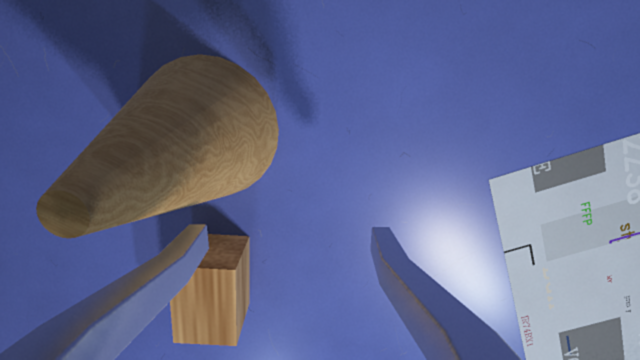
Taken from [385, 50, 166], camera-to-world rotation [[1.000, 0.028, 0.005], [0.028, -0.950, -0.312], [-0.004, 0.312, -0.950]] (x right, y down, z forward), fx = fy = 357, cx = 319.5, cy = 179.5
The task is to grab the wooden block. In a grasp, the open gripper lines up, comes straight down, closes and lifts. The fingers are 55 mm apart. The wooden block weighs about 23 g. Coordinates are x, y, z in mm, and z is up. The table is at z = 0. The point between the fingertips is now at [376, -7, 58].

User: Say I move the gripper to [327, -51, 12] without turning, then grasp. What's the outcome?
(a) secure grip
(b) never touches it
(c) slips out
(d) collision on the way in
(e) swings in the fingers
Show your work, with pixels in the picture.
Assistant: Open fingertips: [143, 271] and [254, 272]
Their height above the table: 12 mm
Way in: clear.
The fingers overlap it by 20 mm from their tips.
Width at the pads: 29 mm
Once gripped, the pads press on it head-on.
Weight: about 23 g
Center of mass: [213, 286], 6 mm horizontally from the middle of where it's gripped
The pads can hold that.
Answer: a
